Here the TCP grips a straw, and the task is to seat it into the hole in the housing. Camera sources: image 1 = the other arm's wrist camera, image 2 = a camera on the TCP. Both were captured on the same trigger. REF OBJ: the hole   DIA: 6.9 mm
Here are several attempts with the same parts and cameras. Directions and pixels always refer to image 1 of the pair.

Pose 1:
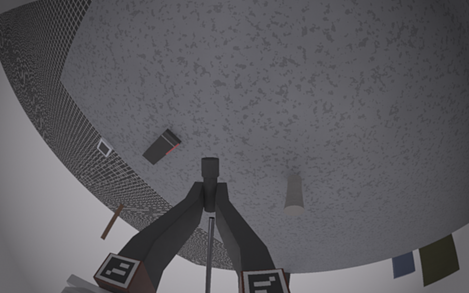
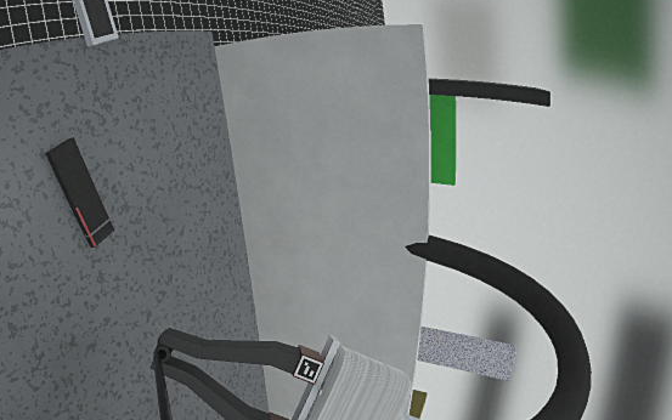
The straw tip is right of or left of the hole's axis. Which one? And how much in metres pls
Right, 0.0009 m
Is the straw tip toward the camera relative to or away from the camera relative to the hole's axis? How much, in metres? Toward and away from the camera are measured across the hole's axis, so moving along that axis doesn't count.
Away, 0.0018 m
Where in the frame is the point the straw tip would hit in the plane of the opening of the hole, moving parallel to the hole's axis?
x=211, y=208

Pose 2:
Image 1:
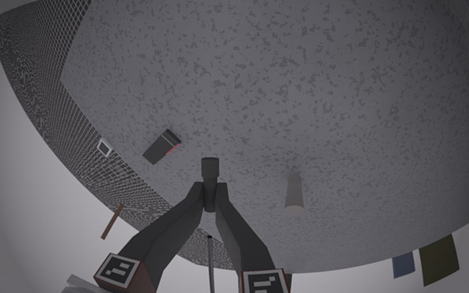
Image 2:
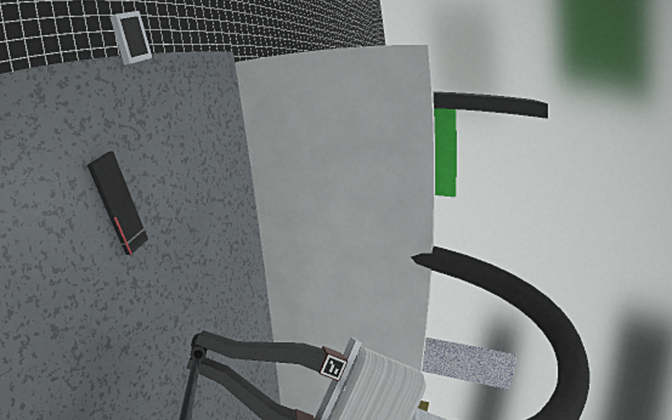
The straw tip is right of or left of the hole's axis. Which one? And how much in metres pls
Left, 0.0017 m
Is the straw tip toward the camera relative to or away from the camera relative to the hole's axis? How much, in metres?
Away, 0.0009 m
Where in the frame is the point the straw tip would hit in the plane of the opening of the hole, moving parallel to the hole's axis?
x=208, y=209

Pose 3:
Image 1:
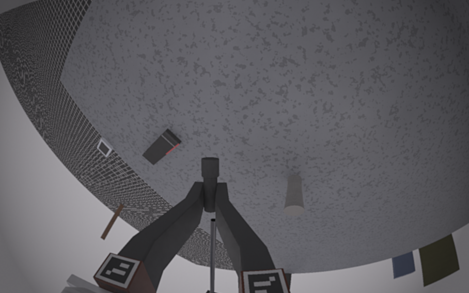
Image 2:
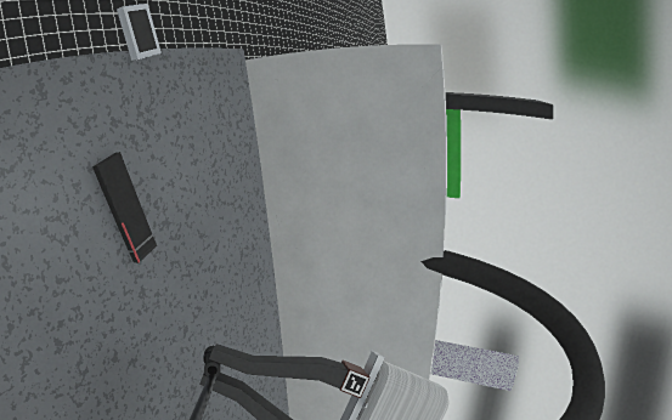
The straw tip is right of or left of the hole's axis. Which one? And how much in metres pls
Right, 0.0023 m
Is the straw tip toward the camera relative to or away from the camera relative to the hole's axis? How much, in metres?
Toward, 0.0011 m
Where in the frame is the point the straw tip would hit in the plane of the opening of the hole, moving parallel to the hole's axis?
x=213, y=210

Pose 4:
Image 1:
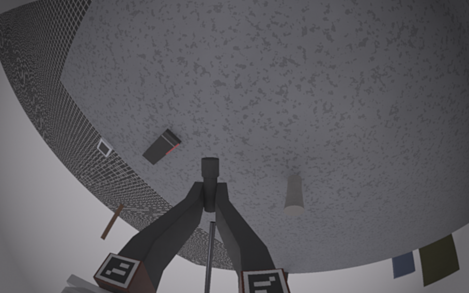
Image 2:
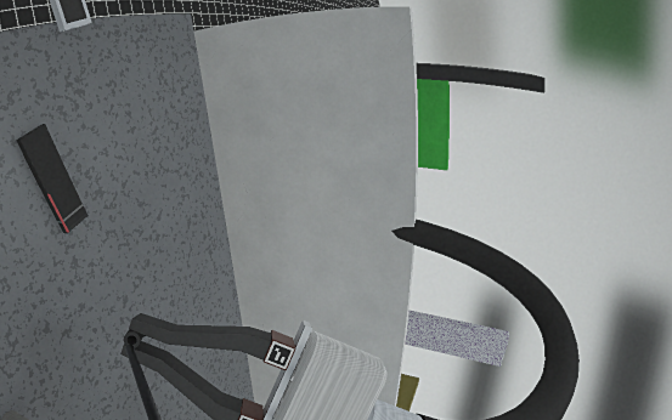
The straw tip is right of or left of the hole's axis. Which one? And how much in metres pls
Right, 0.0018 m
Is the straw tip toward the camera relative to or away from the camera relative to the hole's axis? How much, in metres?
Toward, 0.0016 m
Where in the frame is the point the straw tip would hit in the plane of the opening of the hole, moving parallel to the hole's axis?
x=212, y=210

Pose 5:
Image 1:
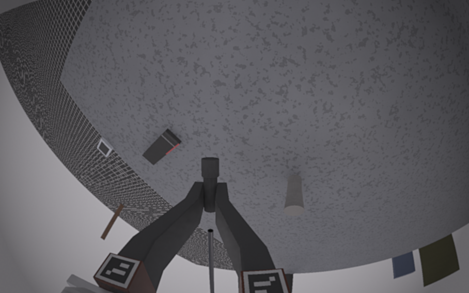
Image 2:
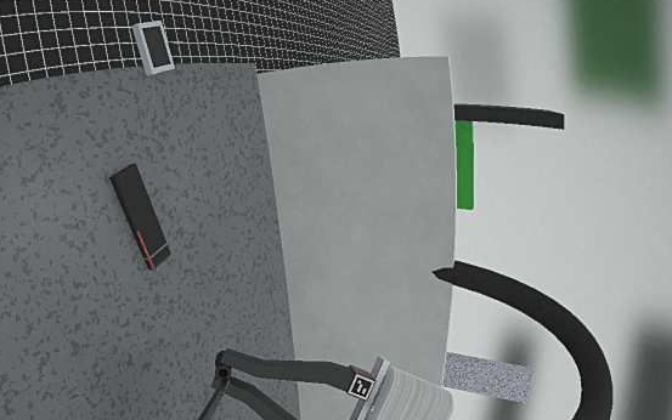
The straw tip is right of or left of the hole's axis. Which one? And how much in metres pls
Left, 0.0006 m
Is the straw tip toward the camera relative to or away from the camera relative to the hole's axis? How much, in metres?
Toward, 0.0022 m
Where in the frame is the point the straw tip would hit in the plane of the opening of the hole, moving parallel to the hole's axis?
x=210, y=210
